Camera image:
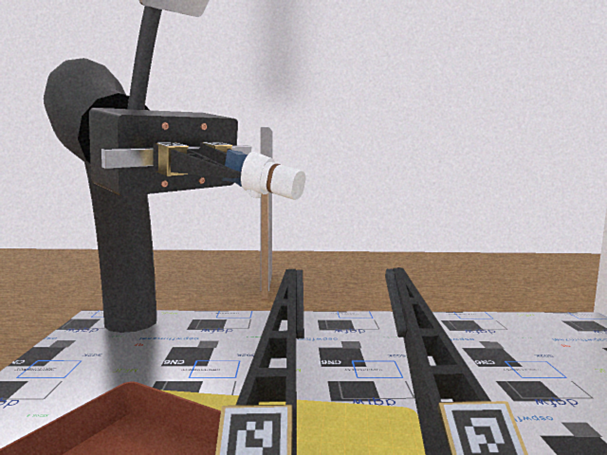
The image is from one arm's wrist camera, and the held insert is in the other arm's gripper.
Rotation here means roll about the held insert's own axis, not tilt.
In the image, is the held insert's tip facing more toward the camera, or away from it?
toward
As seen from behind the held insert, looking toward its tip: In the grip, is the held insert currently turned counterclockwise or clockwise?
counterclockwise
